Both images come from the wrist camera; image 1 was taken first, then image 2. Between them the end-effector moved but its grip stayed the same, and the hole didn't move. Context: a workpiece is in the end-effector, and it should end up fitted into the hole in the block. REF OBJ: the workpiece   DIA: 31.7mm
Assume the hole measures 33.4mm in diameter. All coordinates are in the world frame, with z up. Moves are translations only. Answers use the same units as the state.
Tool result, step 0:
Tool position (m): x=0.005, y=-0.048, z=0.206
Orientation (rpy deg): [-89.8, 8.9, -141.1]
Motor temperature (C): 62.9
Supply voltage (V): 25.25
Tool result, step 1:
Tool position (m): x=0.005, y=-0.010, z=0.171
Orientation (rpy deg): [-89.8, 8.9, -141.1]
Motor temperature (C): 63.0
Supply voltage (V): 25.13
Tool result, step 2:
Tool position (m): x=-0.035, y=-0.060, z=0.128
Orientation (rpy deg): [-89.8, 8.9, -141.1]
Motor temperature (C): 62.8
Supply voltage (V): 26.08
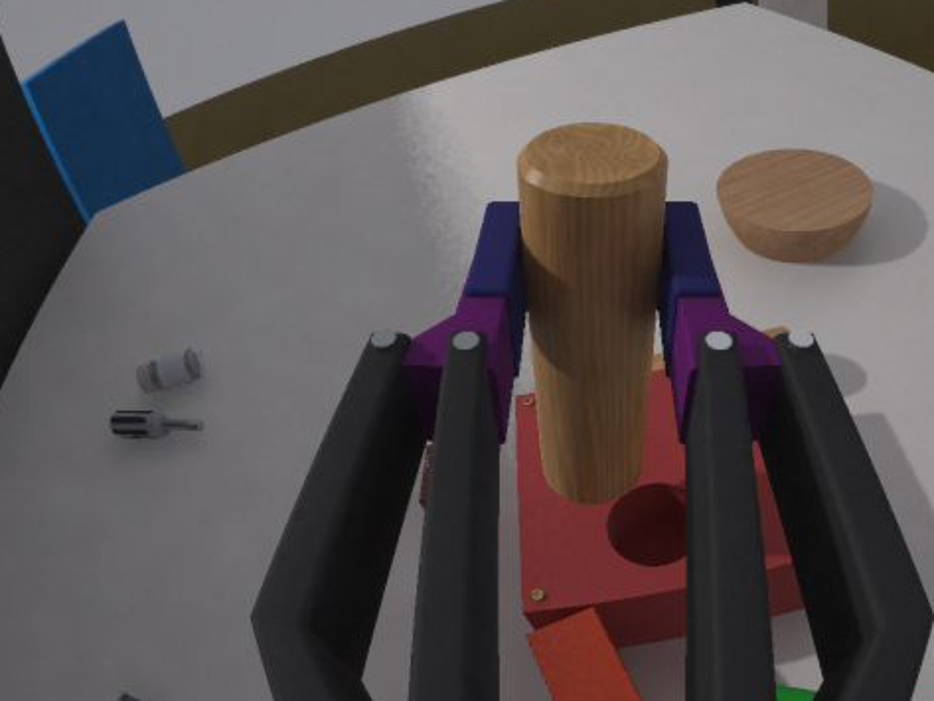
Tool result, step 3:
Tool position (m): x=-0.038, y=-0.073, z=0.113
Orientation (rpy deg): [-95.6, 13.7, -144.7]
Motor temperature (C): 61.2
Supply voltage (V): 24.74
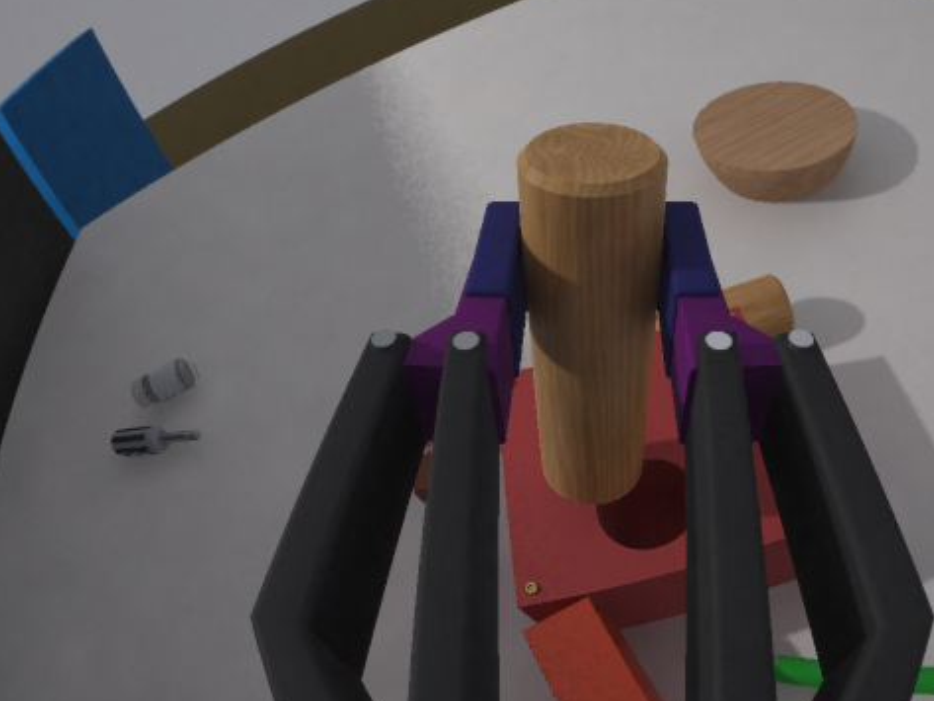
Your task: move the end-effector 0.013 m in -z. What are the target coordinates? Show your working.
Now at x=-0.038, y=-0.073, z=0.113
Move by x=0.000, y=0.000, z=-0.013
x: -0.038 + 0.000 = -0.038
y: -0.073 + 0.000 = -0.073
z: 0.113 - 0.013 = 0.100
Final answer: x=-0.038, y=-0.073, z=0.100

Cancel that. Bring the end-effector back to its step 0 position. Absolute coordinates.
x=0.005, y=-0.048, z=0.206
